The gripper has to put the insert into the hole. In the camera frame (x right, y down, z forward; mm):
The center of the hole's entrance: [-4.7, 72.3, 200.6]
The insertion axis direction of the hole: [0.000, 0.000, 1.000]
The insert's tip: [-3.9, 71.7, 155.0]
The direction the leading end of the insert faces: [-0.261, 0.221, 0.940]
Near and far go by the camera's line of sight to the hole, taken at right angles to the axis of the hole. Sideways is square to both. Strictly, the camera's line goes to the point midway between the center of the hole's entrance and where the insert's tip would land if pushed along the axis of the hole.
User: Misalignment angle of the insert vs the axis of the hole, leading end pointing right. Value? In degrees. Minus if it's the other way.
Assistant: -14
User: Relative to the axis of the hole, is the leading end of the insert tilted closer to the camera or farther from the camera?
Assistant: farther
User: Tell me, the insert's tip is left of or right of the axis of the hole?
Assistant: right
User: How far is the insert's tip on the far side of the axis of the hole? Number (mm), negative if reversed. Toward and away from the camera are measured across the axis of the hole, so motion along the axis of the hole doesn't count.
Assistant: -0.6
